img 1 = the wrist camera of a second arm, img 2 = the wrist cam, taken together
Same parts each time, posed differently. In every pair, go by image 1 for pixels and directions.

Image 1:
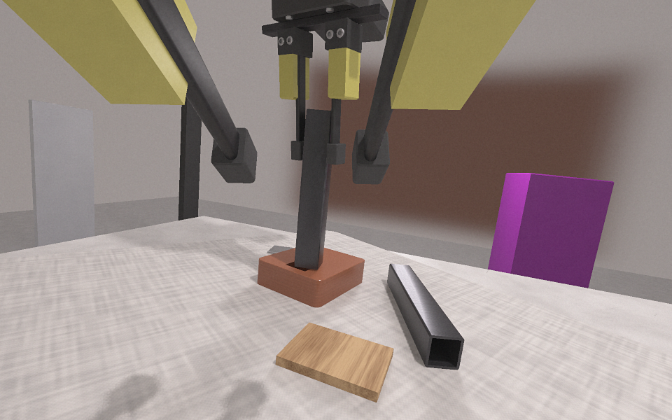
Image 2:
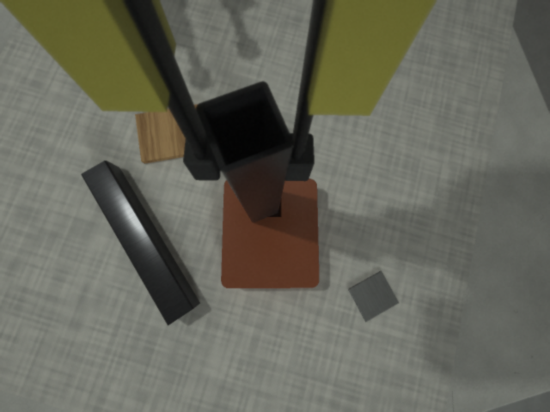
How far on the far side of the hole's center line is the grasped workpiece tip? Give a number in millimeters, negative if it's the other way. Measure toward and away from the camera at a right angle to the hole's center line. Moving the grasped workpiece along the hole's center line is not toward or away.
-1.1
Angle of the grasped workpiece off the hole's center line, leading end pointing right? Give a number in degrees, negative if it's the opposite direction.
1
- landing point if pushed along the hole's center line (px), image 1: (308, 265)
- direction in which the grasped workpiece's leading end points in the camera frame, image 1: [-0.10, 0.98, 0.17]

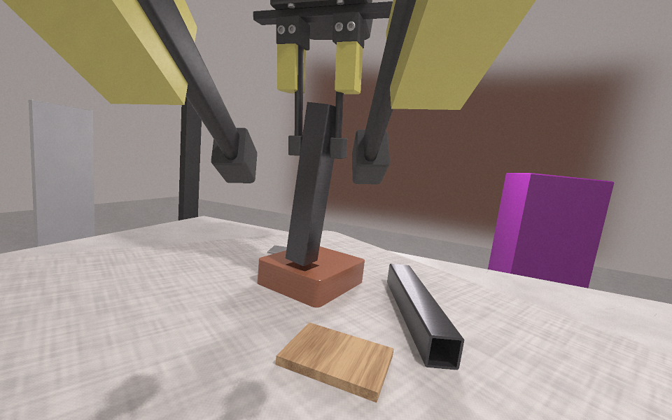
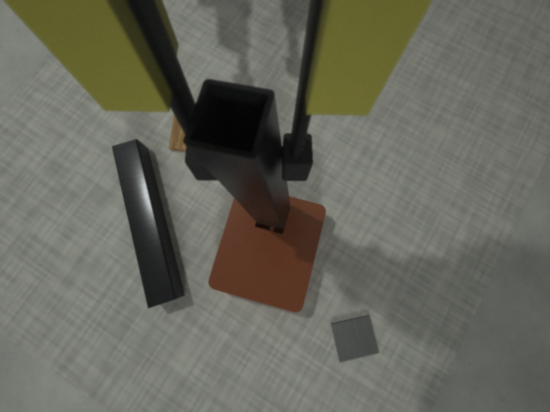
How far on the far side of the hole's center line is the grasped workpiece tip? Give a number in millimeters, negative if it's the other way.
-1.9
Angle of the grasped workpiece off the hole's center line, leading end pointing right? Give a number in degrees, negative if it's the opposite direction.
-3
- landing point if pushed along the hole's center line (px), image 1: (300, 265)
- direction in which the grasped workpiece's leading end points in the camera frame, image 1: [-0.17, 0.96, 0.22]
